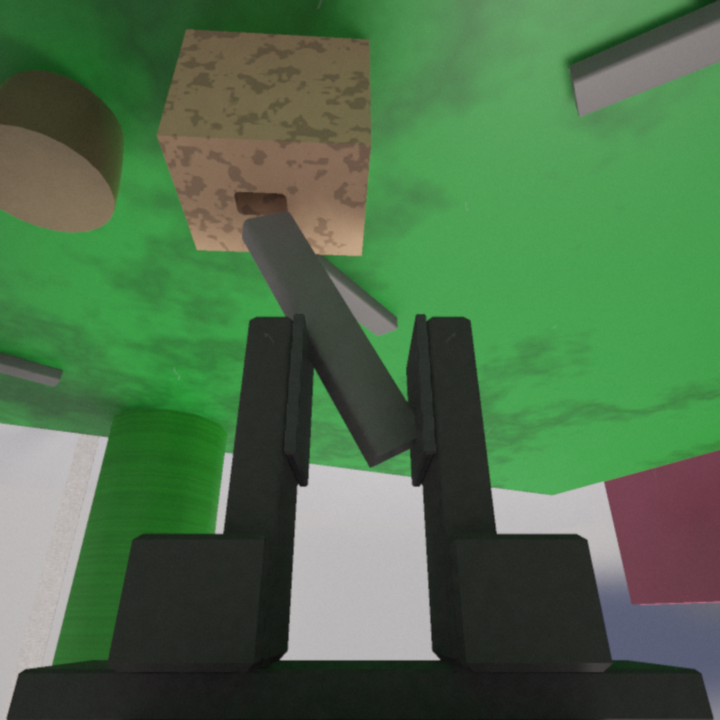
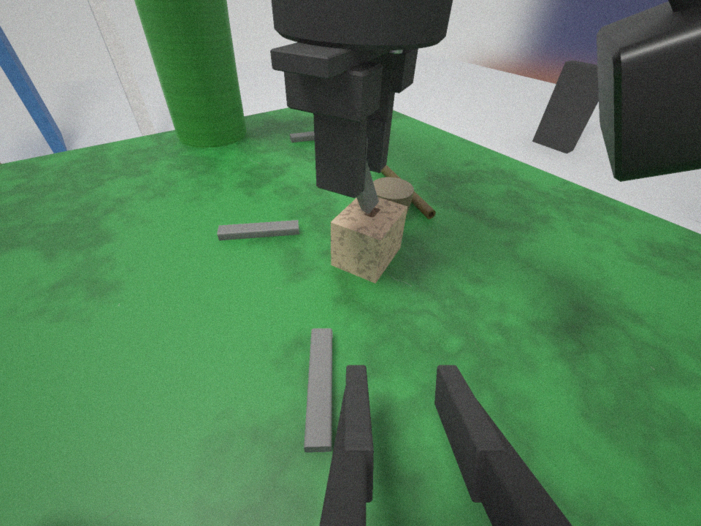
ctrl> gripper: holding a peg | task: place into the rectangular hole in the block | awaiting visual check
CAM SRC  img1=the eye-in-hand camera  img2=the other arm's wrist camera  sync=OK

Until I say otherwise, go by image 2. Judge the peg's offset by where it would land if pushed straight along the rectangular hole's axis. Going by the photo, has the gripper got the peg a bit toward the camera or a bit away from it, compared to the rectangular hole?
A bit toward the camera, 1 mm.
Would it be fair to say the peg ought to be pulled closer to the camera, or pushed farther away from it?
pushed
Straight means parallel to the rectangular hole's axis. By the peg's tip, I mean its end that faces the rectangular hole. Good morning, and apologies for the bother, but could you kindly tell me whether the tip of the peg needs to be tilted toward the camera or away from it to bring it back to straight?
Toward
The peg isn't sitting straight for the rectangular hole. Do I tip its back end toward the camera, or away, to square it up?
Away
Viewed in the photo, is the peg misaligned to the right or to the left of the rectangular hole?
Left
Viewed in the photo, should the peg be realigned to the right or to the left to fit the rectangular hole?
Right
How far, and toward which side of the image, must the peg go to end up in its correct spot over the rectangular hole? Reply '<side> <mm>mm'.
right 2mm
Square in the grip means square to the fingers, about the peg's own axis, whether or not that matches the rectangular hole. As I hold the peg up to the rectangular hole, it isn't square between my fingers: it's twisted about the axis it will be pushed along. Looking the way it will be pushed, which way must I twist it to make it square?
Counterclockwise
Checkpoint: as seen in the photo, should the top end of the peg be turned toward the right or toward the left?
right
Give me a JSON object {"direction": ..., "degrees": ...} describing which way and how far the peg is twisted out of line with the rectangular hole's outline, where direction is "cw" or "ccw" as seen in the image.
{"direction": "cw", "degrees": 13}
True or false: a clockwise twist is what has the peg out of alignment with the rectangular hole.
True
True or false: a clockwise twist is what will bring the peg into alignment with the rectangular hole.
False
